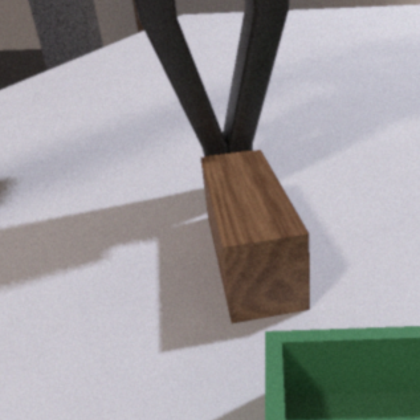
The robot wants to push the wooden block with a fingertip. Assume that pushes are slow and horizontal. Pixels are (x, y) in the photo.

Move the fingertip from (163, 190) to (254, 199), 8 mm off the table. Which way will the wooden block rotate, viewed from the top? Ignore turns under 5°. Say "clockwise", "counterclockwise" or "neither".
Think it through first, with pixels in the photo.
In the photo, it goes mostly right.
The center of mass is at (248, 223). Projected to the push's height, it's at (249, 238).
The push's line passes above the center of mass.
Pushing right, above the center of mass, turns it clockwise.
Answer: clockwise
